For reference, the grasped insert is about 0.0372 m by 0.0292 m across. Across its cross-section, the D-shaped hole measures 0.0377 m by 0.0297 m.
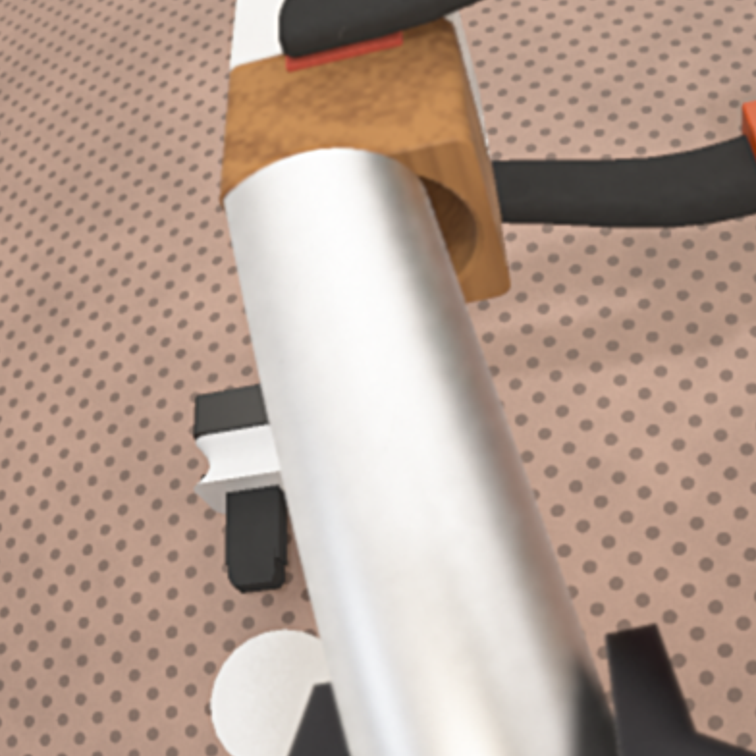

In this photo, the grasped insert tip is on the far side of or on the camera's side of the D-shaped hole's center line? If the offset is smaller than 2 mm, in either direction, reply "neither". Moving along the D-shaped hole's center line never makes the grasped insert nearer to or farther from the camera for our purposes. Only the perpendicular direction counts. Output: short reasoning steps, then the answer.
Tip at (317, 224), D-shaped hole at (373, 247)
Gap along the axis ≈ 6.4 mm
Pushed straight in, it lands at (316, 195)
Its miss has a component of 54.1 px towards the camera
Scale that way ≈ 3.84 px/mm
Offset = 54.1 / 3.84 = 14.1 mm
Answer: camera's side
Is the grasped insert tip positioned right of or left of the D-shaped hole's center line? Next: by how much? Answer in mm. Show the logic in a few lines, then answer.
Tip at (317, 224), D-shaped hole at (373, 247)
Gap along the axis ≈ 6.4 mm
Pushed straight in, it lands at (316, 195)
Its miss has a component of 54.8 px left
Scale that way ≈ 5.76 px/mm
Offset = 54.8 / 5.76 = 9.5 mm
Answer: left, 9.5 mm
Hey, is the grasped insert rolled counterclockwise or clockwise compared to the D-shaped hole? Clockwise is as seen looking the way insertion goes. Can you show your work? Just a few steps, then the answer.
Across its tip, its midline runs from (243, 252) to (393, 195)
Matched to the D-shaped hole, that would run from (242, 251) to (393, 196)
So it's rolled about 2° counterclockwise
Answer: counterclockwise
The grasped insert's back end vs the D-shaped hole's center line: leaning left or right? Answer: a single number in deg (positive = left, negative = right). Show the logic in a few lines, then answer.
Tip at (317, 224)
50 mm back along its center line: (392, 496)
If it were straight, that would be at (323, 498)
The difference has a component of 68.5 px right
At about 7.26 px/mm, that's 68.5 / 7.26 = 9.4 mm
Its back end leans asin(9.4 / 50) = 11° that way, so its tip points left
Answer: -11
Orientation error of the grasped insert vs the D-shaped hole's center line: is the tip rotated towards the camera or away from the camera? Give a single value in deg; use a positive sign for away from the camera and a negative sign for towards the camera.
-2
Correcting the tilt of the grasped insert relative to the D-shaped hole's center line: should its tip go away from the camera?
yes
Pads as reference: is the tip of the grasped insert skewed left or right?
left
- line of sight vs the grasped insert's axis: 51°
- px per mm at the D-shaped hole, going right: 5.6
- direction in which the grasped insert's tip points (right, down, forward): [-0.28, -0.77, 0.57]
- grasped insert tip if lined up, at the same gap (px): (375, 275)
